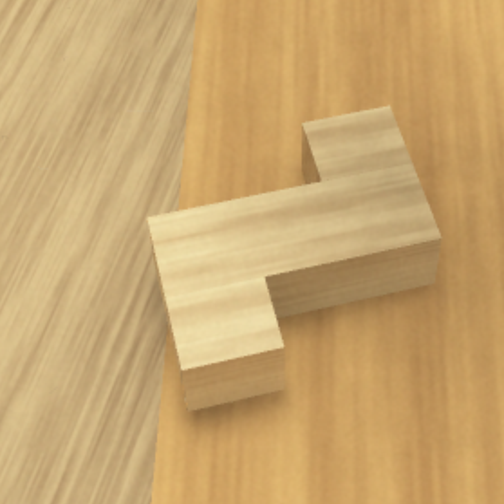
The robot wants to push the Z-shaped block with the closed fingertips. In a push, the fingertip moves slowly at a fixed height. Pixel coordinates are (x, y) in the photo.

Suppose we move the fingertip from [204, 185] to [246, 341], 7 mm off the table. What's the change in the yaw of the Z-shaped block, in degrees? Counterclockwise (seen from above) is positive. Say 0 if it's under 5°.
44

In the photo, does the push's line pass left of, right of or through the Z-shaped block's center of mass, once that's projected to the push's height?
Left of it

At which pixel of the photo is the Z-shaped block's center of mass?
[293, 251]

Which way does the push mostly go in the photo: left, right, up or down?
down
